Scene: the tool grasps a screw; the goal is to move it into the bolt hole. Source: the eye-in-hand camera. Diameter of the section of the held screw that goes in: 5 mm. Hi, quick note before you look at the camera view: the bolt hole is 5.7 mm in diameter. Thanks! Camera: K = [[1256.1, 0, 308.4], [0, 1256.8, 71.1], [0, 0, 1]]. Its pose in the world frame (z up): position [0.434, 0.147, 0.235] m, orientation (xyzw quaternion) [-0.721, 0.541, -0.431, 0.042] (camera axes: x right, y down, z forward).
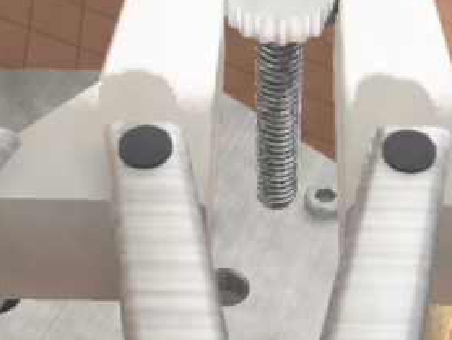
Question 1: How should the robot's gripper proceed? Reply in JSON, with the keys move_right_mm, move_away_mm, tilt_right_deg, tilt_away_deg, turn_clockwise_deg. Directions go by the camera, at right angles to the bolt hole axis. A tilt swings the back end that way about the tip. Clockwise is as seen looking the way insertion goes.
{"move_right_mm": -5.7, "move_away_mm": 0.5, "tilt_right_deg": 2, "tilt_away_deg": 7, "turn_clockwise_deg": 0}

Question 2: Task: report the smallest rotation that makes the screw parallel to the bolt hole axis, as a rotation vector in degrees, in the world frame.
[2, 6, -4]

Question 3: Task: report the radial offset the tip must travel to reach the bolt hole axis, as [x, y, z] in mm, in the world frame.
[0.3, 4.8, -3.0]

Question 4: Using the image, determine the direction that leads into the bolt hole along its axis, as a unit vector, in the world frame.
[-0.18, -0.51, -0.84]

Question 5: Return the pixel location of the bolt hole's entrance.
(224, 287)

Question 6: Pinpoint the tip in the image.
(276, 195)

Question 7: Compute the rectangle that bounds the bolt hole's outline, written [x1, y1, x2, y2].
[201, 270, 246, 304]

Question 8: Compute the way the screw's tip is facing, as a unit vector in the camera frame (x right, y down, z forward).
[-0.03, 0.71, 0.70]

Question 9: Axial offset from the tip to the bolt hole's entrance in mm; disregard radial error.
17 mm

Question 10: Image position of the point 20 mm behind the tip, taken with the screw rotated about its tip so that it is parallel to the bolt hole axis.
(287, 61)

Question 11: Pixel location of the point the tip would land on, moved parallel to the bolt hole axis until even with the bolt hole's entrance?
(268, 292)

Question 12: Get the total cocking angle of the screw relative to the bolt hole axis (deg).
7
